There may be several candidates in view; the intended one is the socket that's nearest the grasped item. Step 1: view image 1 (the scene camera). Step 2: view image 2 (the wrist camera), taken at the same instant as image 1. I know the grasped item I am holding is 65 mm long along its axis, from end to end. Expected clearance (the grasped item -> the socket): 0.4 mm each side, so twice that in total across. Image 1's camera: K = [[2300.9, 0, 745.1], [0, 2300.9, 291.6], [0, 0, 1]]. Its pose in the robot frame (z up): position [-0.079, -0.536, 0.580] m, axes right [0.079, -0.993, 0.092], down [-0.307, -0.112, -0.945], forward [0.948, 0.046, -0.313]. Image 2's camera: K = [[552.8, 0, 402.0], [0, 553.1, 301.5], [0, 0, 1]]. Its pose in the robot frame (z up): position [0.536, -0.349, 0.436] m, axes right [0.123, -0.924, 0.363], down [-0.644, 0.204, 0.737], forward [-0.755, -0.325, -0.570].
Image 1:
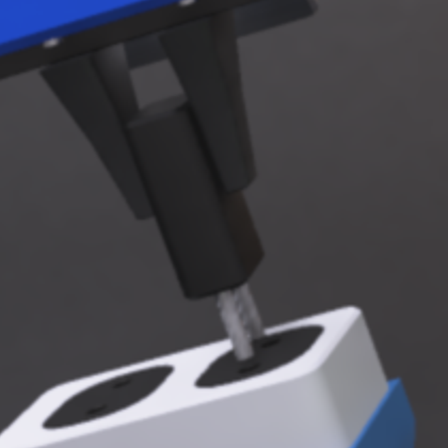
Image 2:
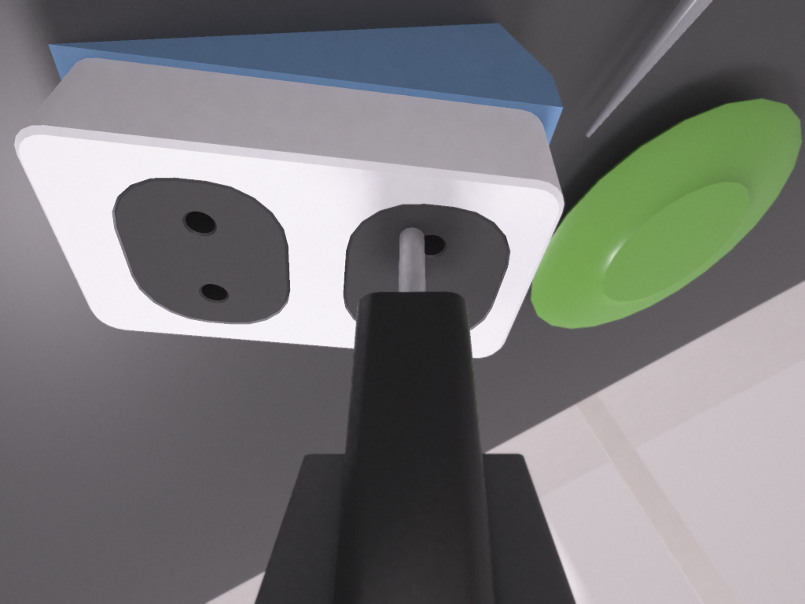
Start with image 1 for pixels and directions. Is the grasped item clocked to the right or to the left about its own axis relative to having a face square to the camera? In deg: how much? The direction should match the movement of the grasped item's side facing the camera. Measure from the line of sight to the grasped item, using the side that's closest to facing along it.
14° left

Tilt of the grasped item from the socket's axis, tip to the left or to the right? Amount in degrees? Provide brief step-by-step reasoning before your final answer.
Tip at [252, 348]
50 mm back along its center line: [184, 163]
If it were straight, that would be at [182, 164]
The difference has a component of 2.4 px to the right
At about 4.12 px/mm, that's 2.4 / 4.12 = 0.6 mm
Its back end leans asin(0.6 / 50) = 1° that way, so its tip points to the left
So: 1° left

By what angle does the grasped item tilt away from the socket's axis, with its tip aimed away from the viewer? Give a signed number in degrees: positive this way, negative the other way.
-1

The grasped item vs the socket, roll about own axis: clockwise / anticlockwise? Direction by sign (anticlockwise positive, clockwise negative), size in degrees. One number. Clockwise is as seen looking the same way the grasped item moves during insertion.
8

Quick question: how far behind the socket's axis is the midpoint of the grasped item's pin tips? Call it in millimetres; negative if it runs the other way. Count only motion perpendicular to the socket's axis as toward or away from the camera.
4.3

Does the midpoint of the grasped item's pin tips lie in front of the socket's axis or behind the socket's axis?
behind
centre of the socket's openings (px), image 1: [260, 355]
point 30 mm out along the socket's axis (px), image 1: [218, 245]
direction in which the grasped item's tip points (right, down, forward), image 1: [0.28, 0.93, 0.25]
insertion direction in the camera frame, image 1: [0.29, 0.92, 0.27]
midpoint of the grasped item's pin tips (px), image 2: [412, 272]
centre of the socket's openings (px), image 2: [423, 281]
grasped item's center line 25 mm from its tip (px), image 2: [412, 382]
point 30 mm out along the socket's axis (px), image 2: [425, 416]
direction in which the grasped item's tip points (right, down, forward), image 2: [0.01, -0.74, 0.67]
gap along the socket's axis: 1.4 mm
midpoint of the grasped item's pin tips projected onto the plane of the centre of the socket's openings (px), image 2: [412, 267]
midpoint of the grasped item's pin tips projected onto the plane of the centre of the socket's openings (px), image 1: [254, 353]
